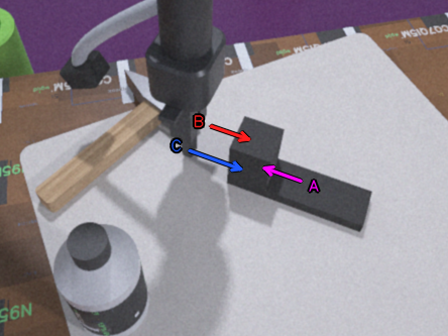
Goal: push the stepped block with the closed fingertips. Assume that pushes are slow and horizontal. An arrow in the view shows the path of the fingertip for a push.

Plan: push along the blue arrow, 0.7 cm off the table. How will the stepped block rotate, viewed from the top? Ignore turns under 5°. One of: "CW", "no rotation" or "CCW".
no rotation
